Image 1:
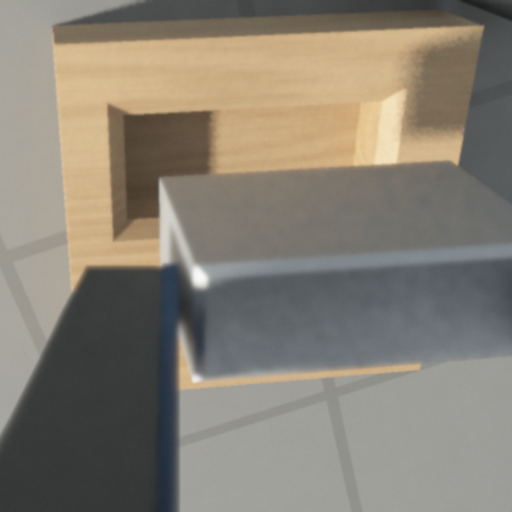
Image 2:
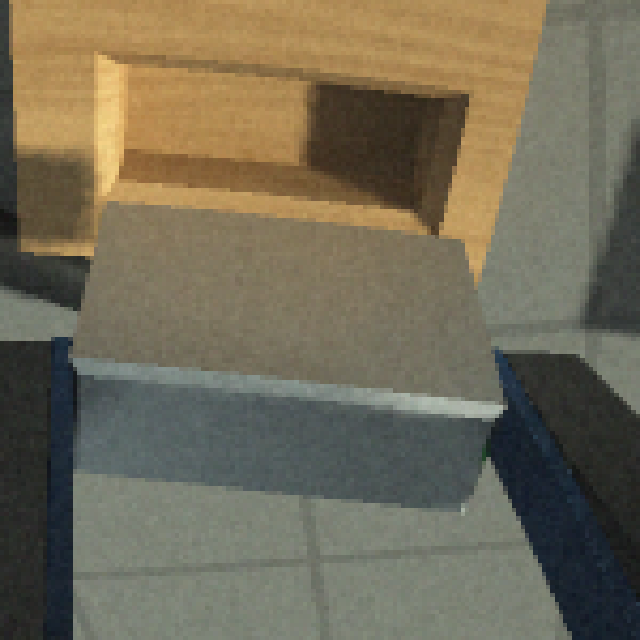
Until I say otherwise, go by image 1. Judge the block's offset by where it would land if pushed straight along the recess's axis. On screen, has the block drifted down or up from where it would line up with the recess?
Up
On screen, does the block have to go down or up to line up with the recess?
Down
